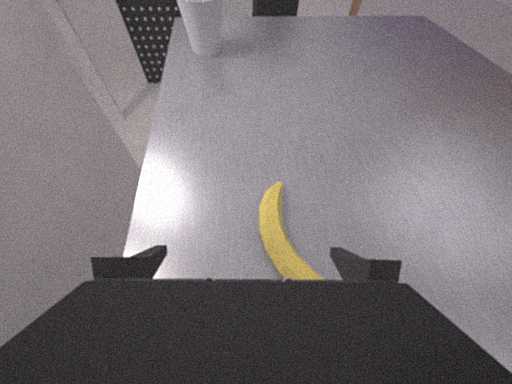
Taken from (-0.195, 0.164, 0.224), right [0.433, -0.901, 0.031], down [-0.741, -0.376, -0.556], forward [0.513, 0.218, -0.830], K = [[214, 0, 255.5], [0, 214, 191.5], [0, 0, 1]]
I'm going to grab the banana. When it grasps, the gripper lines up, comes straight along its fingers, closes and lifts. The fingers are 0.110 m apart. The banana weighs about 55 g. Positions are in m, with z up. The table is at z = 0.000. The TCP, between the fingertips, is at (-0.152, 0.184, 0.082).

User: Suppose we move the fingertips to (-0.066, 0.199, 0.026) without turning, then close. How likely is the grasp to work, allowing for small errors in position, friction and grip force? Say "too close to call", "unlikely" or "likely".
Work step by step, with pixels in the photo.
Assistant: Open fingertips: (222, 192) and (320, 193)
Their height above the table: 0.026 m
Way in: clear.
Between the pads: nothing. They close 0.004 m to the side of it.
Answer: unlikely
